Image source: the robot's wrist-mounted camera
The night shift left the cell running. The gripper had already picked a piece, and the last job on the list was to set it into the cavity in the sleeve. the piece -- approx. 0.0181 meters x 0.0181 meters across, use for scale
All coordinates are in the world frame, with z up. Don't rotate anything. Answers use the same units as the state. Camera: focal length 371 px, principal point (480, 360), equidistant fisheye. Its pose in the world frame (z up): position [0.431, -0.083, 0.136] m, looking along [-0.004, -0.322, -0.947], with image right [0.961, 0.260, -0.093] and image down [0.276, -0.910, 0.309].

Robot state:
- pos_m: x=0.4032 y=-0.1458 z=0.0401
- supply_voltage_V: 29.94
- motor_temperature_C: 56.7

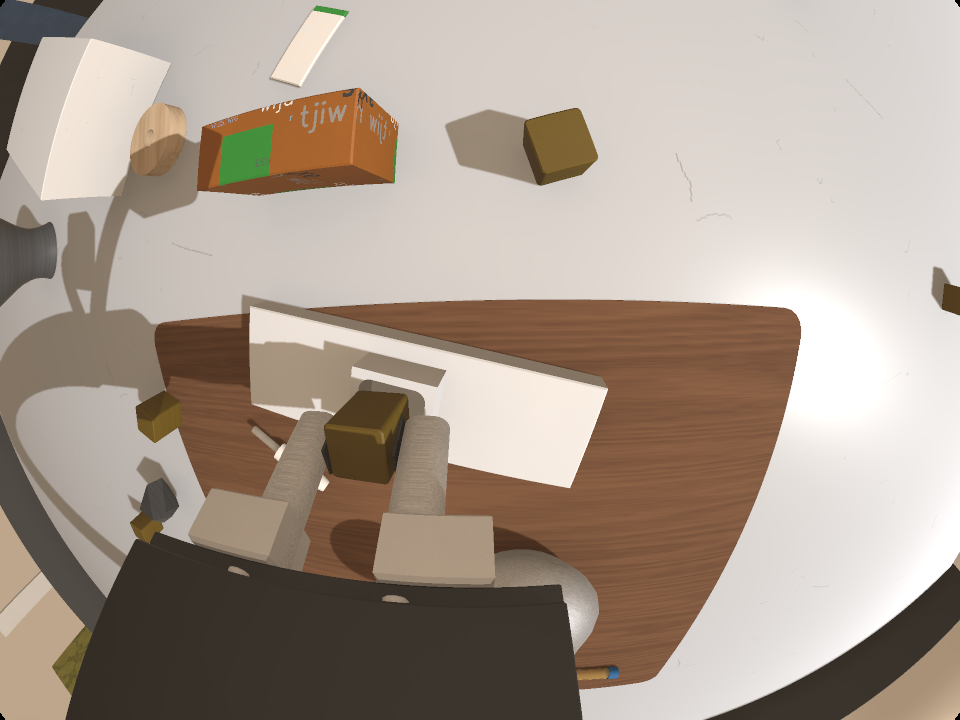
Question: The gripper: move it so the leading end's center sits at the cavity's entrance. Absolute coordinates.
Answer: x=0.4044 y=-0.1463 z=0.0385
